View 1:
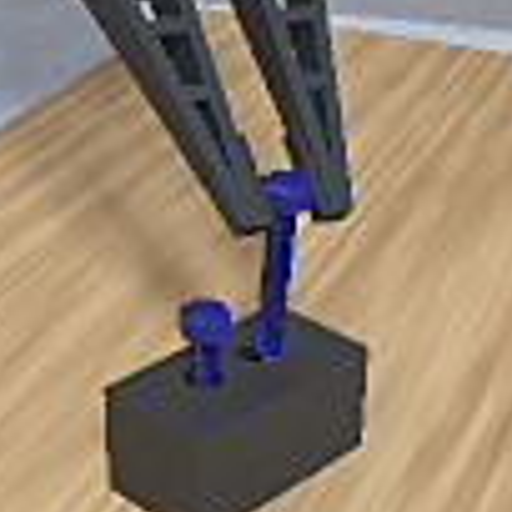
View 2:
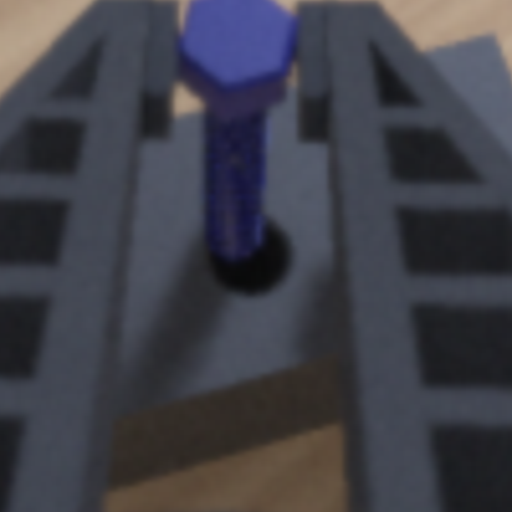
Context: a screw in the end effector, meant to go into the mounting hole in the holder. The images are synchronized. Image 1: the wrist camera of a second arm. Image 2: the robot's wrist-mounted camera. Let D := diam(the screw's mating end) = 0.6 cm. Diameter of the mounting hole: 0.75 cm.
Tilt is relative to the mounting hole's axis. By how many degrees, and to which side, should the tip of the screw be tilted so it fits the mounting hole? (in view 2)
4° to the left
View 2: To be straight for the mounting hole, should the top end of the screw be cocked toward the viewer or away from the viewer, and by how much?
Toward the viewer, 2°
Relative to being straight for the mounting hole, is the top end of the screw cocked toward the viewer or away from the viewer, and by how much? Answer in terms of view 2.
Away from the viewer, 2°
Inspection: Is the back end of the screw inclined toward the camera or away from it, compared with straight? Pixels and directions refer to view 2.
The back end is inclined 2° away from the camera.
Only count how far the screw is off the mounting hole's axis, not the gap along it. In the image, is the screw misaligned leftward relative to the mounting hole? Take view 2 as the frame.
Yes
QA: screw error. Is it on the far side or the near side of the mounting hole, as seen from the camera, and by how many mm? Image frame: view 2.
Far side, 1.9 mm
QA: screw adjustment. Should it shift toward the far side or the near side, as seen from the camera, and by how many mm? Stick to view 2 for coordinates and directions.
Near side, 1.9 mm
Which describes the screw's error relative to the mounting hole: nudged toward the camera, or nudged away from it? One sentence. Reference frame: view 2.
It's nudged away from the camera.
